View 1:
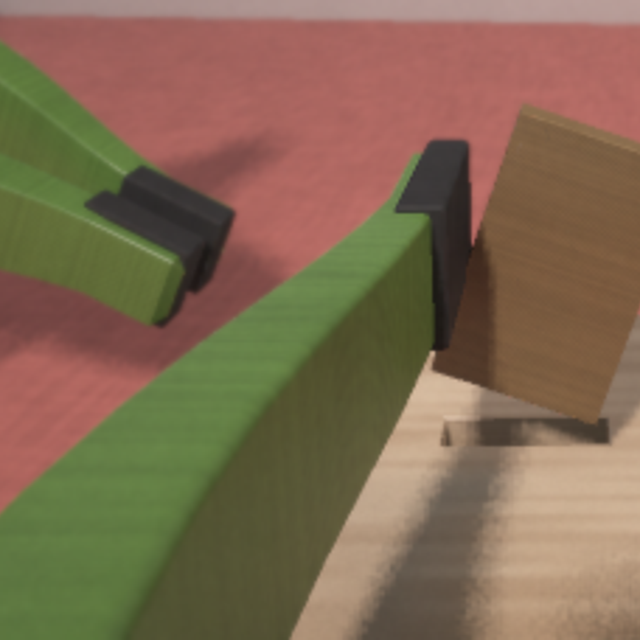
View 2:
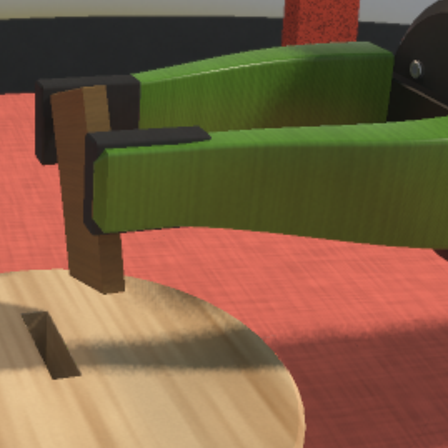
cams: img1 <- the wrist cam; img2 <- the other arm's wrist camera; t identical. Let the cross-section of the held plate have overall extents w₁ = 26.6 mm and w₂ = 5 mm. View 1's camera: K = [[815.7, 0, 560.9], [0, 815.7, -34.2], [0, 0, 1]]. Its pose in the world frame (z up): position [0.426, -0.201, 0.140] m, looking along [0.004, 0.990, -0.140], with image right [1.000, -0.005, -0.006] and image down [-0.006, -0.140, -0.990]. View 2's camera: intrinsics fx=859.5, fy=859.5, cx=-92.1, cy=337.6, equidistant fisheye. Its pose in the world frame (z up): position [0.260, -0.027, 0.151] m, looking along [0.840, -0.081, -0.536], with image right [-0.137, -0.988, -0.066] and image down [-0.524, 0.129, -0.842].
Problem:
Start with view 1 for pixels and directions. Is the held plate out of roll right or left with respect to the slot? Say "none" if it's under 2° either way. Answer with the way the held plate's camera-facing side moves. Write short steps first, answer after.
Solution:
Across its tip, its midline runs from x=432, y=361 to x=594, y=415
Matched to the slot, that would run from x=432, y=362 to x=594, y=413
So it's rolled about 1° left
Final answer: none
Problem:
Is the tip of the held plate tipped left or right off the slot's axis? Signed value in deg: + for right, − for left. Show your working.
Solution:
Tip at x=514, y=388
30 mm back along its center line: x=577, y=213
If it were straight, that would be at x=511, y=205
The difference has a component of 66.1 px right
At about 6.63 px/mm, that's 66.1 / 6.63 = 10.0 mm
Its upper end leans asin(10.0 / 30) = 19° that way, so its tip points left
Final answer: -19
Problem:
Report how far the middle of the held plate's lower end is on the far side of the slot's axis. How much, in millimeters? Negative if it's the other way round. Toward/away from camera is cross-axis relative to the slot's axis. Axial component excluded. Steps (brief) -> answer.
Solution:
View 1: tip at x=514, y=388, slot at x=525, y=431
View 2: tip at x=95, y=283, slot at x=49, y=342
Let g be the gap along the axis, d the offset away from view 1's camera, and s the offset to the right in view 1
s ≈ -1.8 mm
In view 1 it looks 5.8 mm out along the axis: 0.79 g + 0.61 d = 5.8
In view 2 it looks 10.0 mm across the axis (right is positive): -0.94 d - 0.34 s = 10.0
Solving: g = 15.1 mm, d = -10.0 mm
Final answer: -10.0
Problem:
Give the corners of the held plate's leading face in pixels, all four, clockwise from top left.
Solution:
x=435, y=352, x=594, y=404, x=595, y=425, x=429, y=371
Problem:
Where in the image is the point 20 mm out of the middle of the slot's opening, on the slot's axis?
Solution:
x=524, y=321
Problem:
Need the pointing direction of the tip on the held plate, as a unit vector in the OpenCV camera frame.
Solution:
[-0.33, 0.94, 0.11]
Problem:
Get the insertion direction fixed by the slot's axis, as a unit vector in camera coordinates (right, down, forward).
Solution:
[0.01, 0.99, 0.14]
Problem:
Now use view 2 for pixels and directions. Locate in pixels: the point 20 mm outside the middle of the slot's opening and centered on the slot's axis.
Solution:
x=51, y=266
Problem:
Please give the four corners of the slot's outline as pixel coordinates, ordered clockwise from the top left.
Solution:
x=20, y=313, x=47, y=310, x=81, y=375, x=52, y=379
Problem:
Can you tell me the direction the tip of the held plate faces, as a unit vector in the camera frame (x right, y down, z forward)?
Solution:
[0.13, 0.97, 0.23]
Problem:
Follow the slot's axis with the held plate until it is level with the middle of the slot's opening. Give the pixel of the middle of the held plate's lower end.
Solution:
x=92, y=340
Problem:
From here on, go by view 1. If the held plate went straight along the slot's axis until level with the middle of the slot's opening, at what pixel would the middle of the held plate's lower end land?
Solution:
x=515, y=475
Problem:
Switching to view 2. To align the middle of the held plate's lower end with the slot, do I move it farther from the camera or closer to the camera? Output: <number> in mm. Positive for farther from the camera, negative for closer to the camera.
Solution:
-2.0
